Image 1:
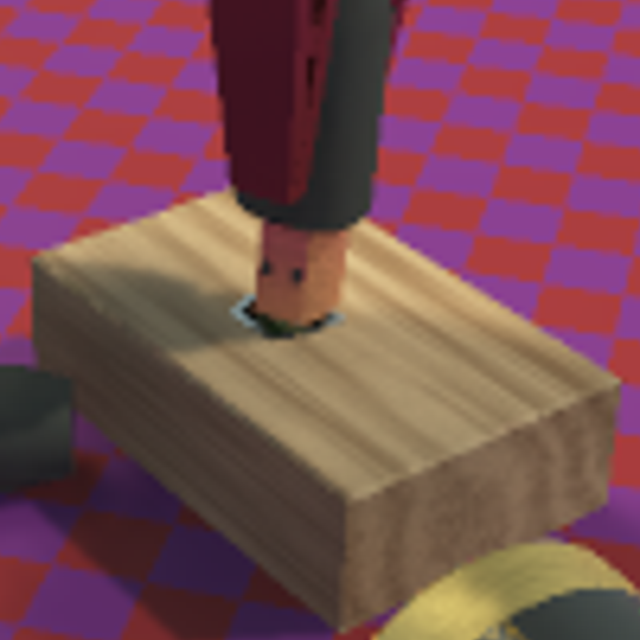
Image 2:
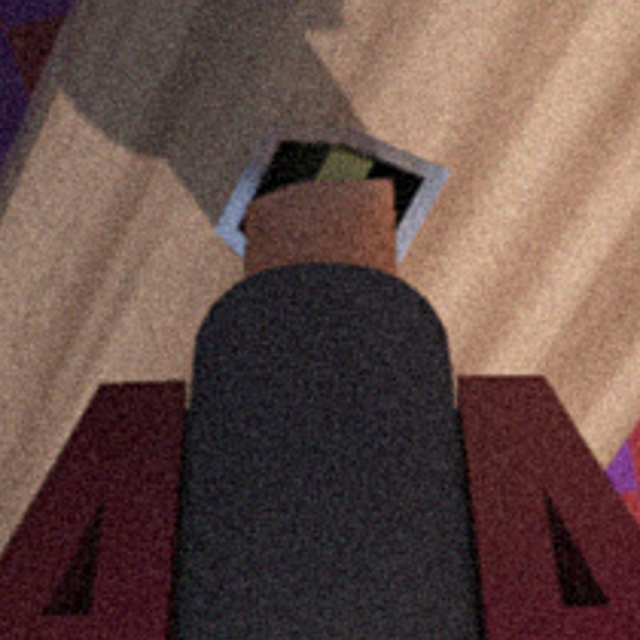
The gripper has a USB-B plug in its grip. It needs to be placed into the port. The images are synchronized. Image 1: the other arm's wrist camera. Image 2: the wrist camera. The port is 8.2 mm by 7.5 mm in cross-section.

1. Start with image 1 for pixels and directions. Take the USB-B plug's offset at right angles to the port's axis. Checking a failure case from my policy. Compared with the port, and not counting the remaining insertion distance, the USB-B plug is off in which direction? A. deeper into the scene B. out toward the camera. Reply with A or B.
B
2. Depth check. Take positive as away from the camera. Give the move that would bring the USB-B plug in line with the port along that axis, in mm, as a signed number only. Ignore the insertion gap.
+0.7
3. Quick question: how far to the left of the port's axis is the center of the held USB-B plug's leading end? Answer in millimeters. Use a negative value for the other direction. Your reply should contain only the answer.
-0.9
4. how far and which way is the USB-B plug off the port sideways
0.9 mm right
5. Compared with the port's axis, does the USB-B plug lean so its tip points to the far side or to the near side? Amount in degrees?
2° to the near side
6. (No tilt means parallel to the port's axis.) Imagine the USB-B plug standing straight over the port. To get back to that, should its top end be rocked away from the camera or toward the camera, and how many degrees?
Toward the camera, 2 degrees.
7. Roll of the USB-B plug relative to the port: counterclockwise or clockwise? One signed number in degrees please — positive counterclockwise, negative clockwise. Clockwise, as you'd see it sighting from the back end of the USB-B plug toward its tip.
25
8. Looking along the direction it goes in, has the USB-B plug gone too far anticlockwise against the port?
Yes
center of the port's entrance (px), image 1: [283, 313]
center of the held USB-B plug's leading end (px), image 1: [292, 305]
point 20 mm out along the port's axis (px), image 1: [289, 146]
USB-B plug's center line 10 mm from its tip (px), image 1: [300, 222]
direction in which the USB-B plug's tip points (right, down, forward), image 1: [-0.06, 0.87, 0.50]
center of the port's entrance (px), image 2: [325, 212]
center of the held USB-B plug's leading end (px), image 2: [319, 245]
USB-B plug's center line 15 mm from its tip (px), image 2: [322, 422]
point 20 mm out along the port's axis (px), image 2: [303, 440]
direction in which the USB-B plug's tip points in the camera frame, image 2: [0.00, -0.57, 0.82]
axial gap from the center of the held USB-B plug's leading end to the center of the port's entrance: 1.4 mm
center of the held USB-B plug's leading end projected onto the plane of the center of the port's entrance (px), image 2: [320, 231]
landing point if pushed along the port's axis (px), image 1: [292, 316]
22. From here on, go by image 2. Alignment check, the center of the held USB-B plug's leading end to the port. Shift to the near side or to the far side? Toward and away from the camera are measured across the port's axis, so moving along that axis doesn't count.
near side
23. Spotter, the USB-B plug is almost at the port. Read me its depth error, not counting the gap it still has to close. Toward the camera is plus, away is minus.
-1.2 mm
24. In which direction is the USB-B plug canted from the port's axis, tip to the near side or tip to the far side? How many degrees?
1° to the near side
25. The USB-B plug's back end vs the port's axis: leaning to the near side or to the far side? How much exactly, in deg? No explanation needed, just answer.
1° to the far side
